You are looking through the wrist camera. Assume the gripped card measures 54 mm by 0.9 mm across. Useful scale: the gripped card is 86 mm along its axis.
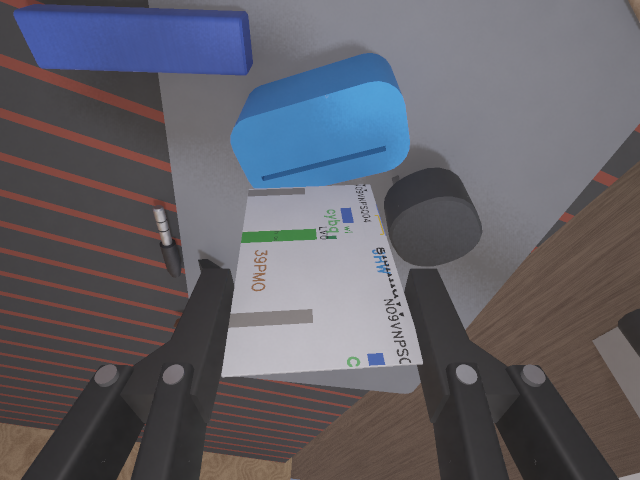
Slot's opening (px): [321, 164]
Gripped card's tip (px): [309, 187]
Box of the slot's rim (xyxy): [261, 145, 386, 181]
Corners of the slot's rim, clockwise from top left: [261, 176], [385, 145], [386, 150], [263, 181]
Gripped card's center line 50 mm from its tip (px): [316, 269]
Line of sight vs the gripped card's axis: 34 degrees
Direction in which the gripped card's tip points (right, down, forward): [-0.07, -0.67, 0.74]
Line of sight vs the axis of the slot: 31 degrees
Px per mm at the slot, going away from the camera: 2.0
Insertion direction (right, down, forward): [0.03, -0.68, 0.73]
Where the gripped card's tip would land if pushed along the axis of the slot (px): [310, 183]
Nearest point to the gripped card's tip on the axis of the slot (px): [321, 167]
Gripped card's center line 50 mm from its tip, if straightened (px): [303, 270]
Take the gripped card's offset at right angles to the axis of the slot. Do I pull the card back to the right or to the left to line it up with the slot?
right
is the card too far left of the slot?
yes
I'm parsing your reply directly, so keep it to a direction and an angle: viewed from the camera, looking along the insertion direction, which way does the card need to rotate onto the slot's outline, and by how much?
counterclockwise 17°
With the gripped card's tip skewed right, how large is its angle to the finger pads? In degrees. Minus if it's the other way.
-4
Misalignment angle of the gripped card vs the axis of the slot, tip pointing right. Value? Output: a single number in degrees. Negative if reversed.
-5
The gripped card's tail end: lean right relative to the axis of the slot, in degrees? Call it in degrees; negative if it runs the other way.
5
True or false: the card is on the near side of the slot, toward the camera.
False
